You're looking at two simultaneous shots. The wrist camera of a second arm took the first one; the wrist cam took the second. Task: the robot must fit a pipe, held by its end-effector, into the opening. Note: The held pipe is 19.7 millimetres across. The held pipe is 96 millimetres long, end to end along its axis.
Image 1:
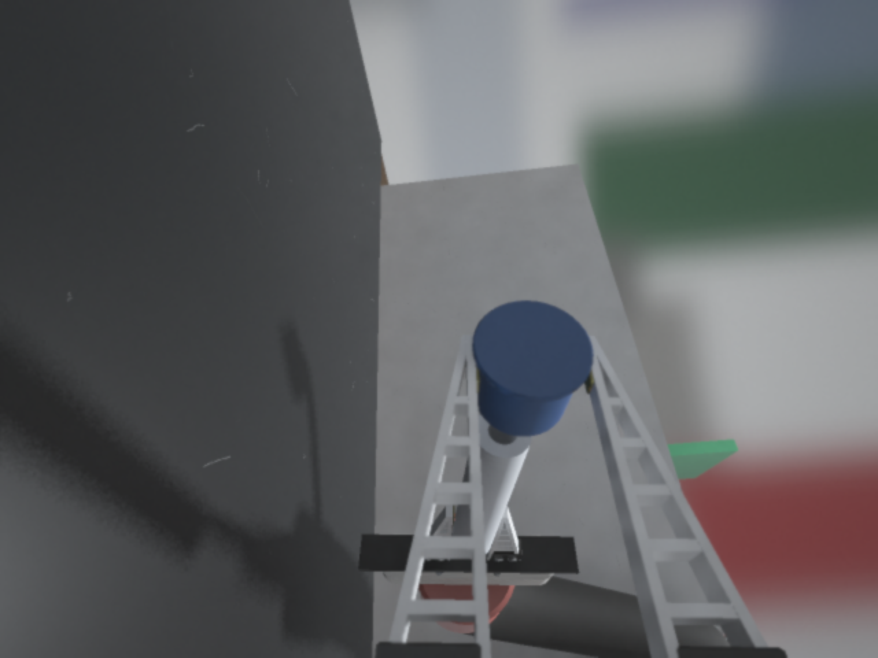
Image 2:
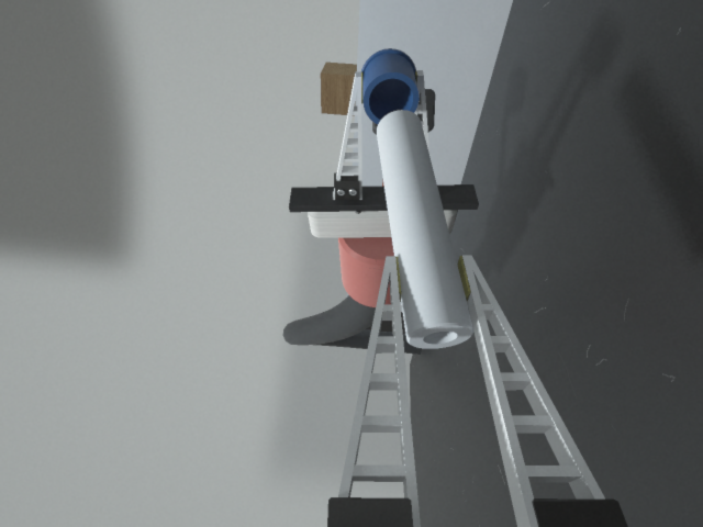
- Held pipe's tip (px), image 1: (502, 431)
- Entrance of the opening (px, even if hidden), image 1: (519, 393)
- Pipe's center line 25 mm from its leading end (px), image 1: (492, 467)
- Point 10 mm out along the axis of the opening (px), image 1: (515, 408)
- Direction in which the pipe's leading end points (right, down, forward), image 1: [0.06, -0.70, -0.71]
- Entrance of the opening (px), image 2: (390, 101)
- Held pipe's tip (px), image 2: (399, 130)
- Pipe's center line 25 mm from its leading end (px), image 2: (407, 170)
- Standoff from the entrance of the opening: 27 mm
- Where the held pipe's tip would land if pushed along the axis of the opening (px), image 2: (394, 100)
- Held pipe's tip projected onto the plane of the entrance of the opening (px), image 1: (512, 392)

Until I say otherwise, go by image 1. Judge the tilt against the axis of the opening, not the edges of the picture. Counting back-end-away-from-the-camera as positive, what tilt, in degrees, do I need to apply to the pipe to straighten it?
9 degrees

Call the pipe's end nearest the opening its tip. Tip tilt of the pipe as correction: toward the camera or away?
As correction, the tip should be tilted 9° toward the camera.
